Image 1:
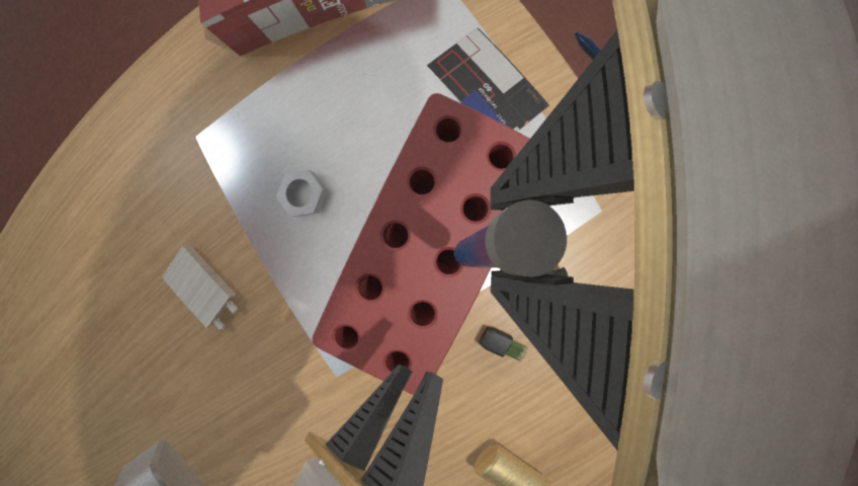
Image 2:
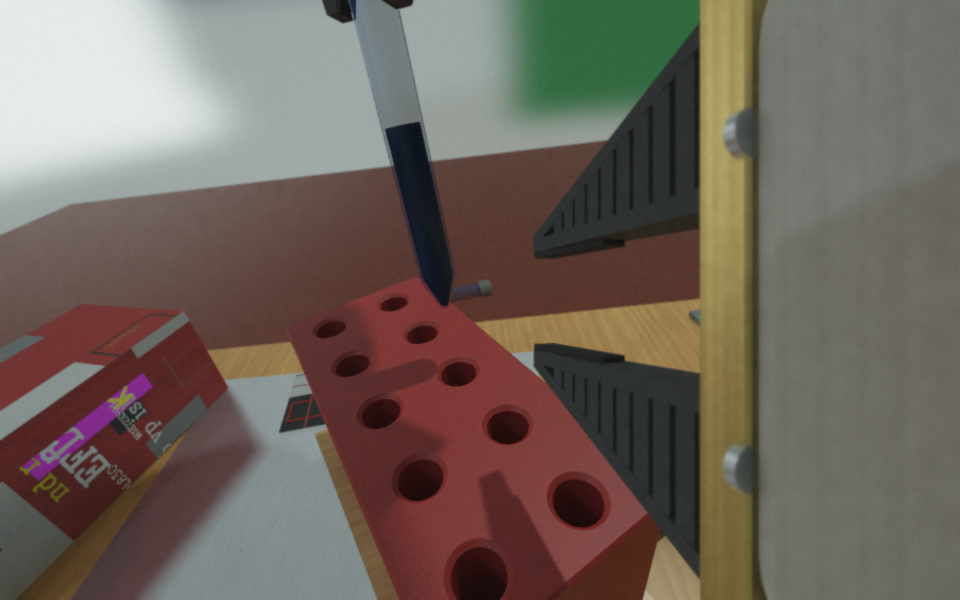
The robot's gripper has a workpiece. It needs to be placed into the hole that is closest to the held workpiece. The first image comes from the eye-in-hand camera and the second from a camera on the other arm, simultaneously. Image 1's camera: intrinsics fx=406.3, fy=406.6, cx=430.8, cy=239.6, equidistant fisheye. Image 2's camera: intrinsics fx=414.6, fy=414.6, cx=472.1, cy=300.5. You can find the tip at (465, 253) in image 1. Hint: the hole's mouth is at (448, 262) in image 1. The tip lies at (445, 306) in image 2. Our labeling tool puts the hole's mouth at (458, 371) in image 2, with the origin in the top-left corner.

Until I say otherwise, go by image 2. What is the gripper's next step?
Tilt the workpiece's tail end 3° right and 6° to the near side, pivoting on its tip. Move the workpiece 0.6 mm right and 9.2 mm to the near side. Then slide it straight in.
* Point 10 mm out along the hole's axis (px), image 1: (449, 264)
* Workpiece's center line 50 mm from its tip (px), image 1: (482, 249)
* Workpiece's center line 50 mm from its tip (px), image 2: (411, 161)
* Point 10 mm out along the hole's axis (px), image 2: (454, 350)
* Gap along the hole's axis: 22.9 mm
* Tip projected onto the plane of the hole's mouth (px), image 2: (453, 355)
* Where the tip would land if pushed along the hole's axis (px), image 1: (462, 249)
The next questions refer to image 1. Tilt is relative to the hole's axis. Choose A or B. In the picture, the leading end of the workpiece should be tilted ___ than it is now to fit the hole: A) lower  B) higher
B
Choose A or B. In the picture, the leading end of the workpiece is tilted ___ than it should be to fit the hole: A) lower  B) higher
A
